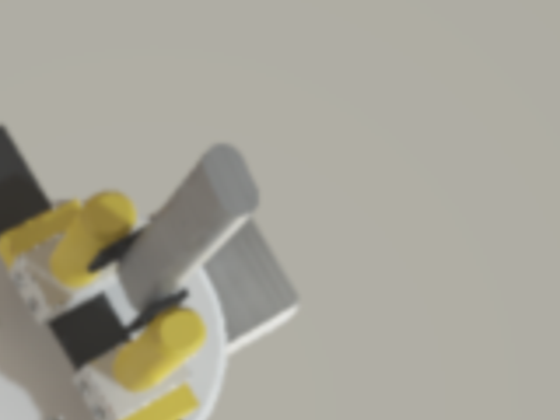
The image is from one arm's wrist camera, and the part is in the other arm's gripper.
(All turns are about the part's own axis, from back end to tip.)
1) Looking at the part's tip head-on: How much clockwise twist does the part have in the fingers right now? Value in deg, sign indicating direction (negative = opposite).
6.2
